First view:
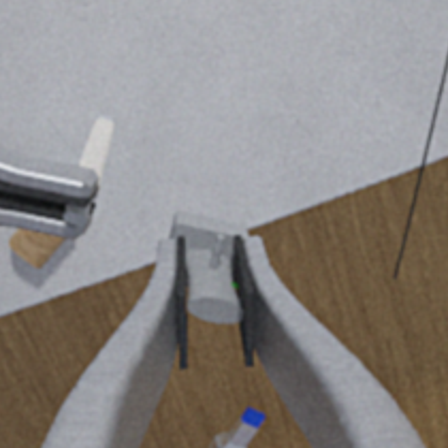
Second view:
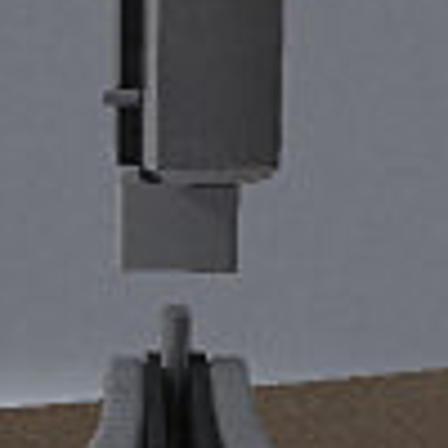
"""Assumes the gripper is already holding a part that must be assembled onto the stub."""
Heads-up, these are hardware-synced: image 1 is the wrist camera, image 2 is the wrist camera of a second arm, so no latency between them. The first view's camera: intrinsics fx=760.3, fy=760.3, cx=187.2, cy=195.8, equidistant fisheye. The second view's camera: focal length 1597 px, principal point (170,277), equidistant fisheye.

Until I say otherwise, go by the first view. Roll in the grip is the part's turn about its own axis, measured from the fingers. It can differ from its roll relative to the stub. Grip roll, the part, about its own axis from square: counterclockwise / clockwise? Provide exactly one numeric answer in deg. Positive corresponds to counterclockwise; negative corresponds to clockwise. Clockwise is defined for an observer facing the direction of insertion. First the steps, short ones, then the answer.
Across its leading end, its midline runs from (168,237) to (238,252)
Square in the fingers, that would run from (167,246) to (240,243)
So it's rolled about 16° clockwise
Answer: -16
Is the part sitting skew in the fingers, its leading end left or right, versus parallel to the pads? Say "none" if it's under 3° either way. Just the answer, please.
none
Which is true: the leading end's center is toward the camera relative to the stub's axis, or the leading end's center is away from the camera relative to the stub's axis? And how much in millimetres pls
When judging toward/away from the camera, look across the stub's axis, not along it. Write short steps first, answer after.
The first view: leading end at (203,244), stub at (75,219)
The second view: leading end at (178,260), stub at (177,310)
Let g be the gap along the axis, d the offset away from the first view's camera, and s the offset to the right in the first view
s ≈ 31.4 mm
In the first view it looks -3.2 mm out along the axis: 0.33 g + 0.91 d - 0.25 s = -3.2
In the second view it looks 6.3 mm out along the axis: 0.98 g + 0.03 d + 0.19 s = 6.3
Solving: g = 0.2 mm, d = 5.0 mm
Answer: away, 5.0 mm
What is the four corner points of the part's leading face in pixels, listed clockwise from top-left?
(175,209), (246,225), (231,279), (161,264)
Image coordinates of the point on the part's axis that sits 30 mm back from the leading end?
(213,294)
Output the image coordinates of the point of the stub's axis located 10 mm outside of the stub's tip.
(71,232)
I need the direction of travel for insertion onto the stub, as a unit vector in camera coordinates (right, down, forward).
[-0.04, -0.28, 0.96]
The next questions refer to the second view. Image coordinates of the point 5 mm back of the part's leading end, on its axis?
(179,221)
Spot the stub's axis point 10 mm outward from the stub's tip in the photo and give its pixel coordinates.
(178,217)
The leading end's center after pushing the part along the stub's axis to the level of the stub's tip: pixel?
(178,261)
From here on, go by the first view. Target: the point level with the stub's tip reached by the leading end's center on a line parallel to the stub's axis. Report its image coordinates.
(203,244)
